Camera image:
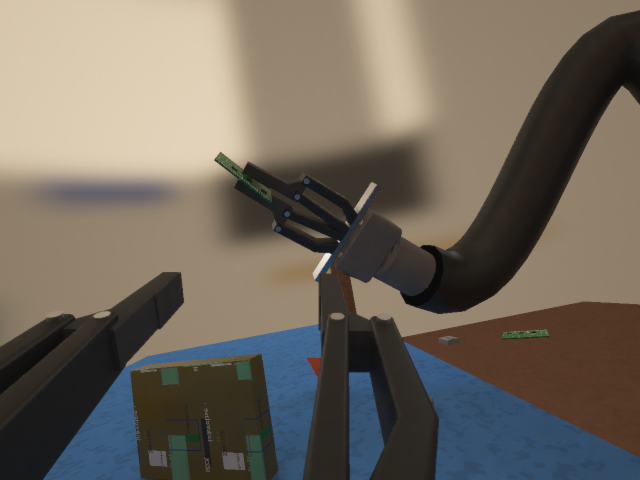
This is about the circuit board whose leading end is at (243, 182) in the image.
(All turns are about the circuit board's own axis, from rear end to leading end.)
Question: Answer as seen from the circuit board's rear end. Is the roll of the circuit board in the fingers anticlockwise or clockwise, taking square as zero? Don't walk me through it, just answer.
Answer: anticlockwise
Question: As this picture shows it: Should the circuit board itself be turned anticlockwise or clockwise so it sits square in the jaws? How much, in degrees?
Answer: 9 degrees anticlockwise
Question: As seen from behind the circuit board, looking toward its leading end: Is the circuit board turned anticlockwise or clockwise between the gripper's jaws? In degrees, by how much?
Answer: 9 degrees anticlockwise
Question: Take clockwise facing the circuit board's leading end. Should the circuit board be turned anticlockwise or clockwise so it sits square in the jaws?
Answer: anticlockwise
